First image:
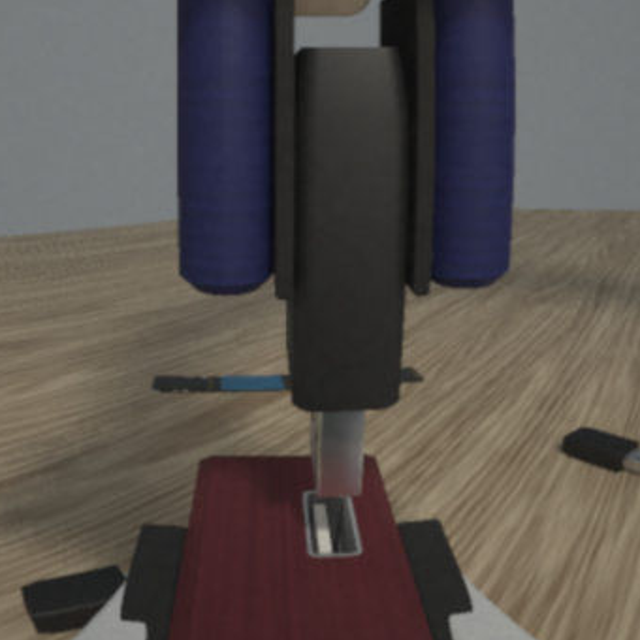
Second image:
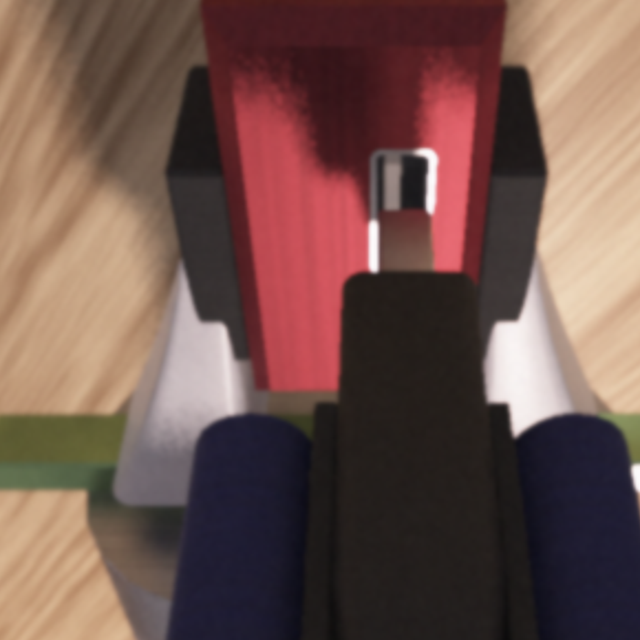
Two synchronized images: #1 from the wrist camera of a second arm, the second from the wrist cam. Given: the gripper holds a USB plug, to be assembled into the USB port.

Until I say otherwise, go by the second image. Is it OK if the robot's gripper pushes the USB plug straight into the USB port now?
Yes. It's lined up and straight, so slide it straight in.
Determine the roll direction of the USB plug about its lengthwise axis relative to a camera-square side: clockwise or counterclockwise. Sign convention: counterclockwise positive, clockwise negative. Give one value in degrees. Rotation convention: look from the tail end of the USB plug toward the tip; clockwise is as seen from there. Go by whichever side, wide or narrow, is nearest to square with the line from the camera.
-3
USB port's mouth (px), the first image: (330, 521)
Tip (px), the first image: (333, 468)
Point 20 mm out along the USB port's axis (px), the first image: (337, 370)
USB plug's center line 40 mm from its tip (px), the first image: (341, 102)
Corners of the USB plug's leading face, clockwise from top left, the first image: (309, 442), (347, 441), (360, 497), (316, 499)
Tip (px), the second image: (403, 268)
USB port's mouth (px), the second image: (401, 216)
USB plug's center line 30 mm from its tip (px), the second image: (411, 539)
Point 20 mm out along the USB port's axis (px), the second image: (406, 363)
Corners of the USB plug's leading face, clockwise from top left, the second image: (378, 208), (432, 208), (425, 321), (377, 321)
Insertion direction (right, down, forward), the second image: [0.00, -0.81, 0.59]
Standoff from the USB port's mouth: 0.77 cm
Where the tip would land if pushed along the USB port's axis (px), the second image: (401, 216)
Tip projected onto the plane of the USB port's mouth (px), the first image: (330, 521)
